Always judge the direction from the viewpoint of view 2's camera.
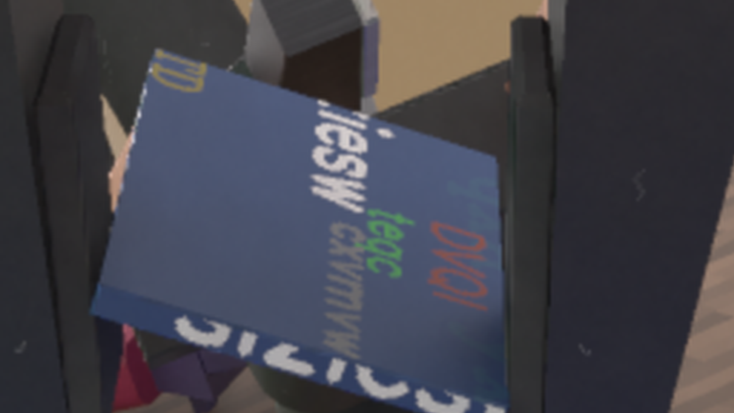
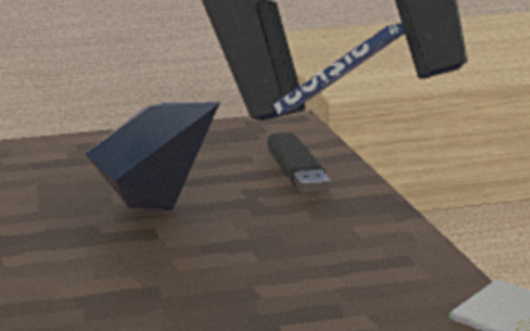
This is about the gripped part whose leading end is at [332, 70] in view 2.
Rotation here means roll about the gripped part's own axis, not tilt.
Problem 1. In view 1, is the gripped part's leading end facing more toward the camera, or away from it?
away

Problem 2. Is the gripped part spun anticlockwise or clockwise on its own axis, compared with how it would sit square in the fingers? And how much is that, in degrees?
19 deg anticlockwise
